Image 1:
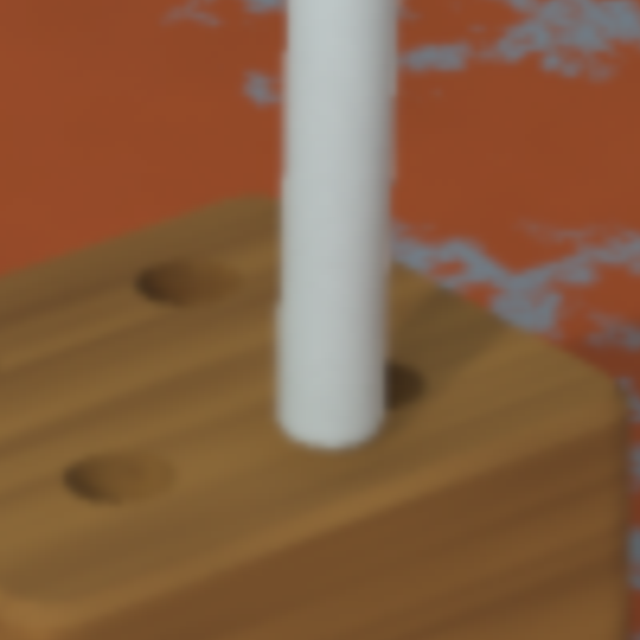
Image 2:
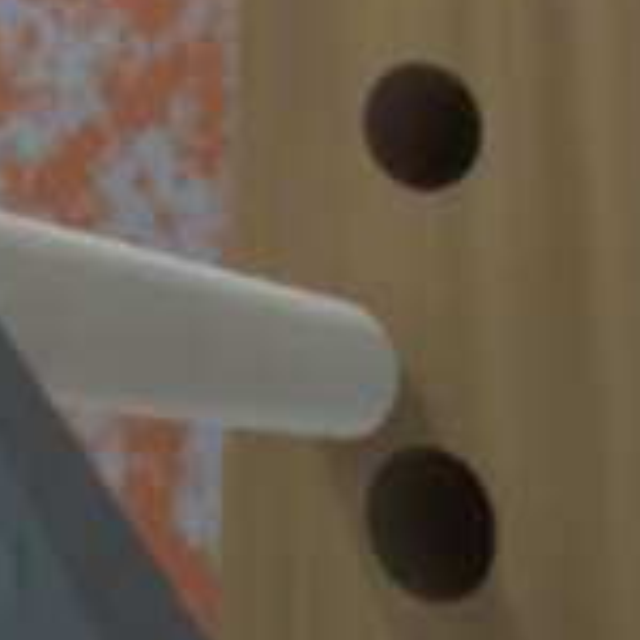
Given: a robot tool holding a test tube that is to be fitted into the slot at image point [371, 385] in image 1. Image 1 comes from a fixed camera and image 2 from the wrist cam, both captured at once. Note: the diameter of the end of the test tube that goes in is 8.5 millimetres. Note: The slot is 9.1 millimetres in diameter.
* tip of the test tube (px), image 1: (330, 424)
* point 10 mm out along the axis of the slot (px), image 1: (368, 274)
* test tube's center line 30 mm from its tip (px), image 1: (340, 80)
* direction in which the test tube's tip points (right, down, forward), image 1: [-0.03, 0.85, 0.53]
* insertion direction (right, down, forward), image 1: [0.02, 0.86, 0.52]
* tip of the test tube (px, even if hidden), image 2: (343, 369)
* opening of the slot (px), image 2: (430, 522)
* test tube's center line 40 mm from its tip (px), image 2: (98, 323)
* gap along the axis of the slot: 0.15 cm
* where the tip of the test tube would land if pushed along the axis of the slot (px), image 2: (349, 371)
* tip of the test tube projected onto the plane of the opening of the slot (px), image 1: (330, 440)
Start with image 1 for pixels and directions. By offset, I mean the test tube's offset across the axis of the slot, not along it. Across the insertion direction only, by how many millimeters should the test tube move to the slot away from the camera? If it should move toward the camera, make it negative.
+9.5 mm
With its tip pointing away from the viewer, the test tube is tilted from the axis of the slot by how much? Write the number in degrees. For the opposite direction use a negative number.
+1
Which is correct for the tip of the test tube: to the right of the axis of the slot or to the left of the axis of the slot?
left
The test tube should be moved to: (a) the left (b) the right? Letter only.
b
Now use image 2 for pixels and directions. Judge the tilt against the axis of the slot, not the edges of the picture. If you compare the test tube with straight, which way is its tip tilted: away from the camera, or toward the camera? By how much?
Toward the camera, 2 degrees
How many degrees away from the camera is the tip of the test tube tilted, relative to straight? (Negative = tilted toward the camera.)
-2°
